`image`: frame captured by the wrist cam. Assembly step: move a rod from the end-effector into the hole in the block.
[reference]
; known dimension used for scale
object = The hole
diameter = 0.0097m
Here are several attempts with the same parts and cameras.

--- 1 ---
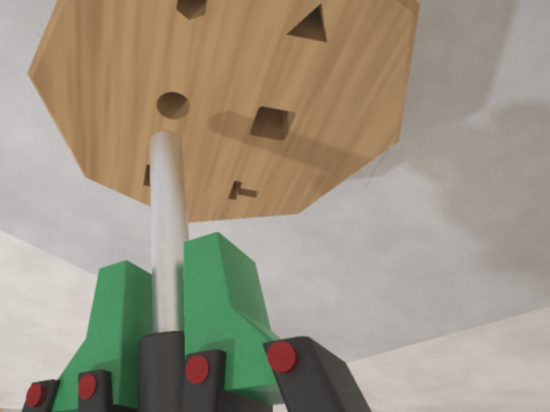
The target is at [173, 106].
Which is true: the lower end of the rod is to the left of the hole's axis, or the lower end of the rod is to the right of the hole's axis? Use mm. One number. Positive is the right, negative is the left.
-1
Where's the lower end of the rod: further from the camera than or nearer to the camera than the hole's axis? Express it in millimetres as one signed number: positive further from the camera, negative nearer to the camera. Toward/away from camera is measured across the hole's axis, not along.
+1
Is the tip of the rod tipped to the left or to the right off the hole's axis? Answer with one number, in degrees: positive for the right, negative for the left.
-9
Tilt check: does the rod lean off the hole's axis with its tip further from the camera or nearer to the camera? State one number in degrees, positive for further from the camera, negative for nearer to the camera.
-10
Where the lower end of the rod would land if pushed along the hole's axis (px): [170, 109]

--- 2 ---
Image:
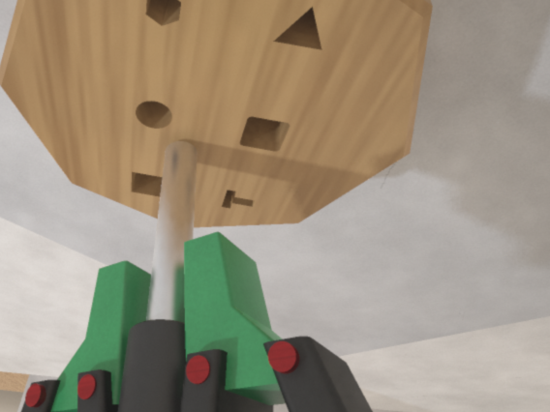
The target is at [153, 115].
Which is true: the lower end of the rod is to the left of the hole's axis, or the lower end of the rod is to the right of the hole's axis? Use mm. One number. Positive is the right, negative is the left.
+9
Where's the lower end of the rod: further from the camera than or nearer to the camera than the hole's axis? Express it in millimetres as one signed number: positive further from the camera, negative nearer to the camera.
+11
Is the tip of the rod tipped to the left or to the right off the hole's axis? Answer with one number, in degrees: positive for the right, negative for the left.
-4
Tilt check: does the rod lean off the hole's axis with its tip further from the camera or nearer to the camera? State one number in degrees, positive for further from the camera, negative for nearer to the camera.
+3
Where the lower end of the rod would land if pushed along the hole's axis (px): [181, 149]
